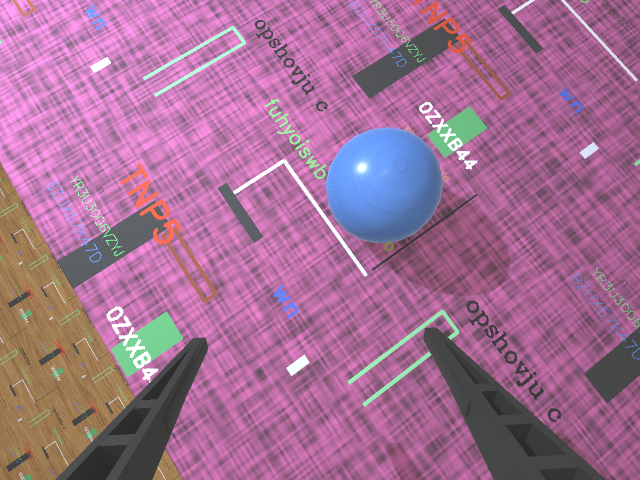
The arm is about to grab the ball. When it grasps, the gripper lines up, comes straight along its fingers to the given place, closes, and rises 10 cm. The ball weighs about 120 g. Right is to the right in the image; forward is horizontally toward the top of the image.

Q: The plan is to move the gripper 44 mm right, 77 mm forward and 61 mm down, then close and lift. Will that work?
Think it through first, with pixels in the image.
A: Open fingertips: (317, 200) and (446, 196)
Their height above the table: 30 mm
Way in: clear.
The fingers overlap it by 38 mm from their tips.
Width at the pads: 70 mm
Once gripped, the pads press on it about 10° from head-on.
Weight: about 120 g
Center of mass: (381, 187)
The pads can hold that.
Answer: Yes

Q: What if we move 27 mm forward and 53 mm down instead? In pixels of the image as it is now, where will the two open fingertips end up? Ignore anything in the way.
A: (244, 275) and (386, 270)

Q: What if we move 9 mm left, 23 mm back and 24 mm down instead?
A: (206, 382) and (388, 373)

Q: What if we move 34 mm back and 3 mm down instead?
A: (204, 431) and (424, 420)

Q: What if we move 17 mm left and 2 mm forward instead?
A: (163, 337) and (381, 327)
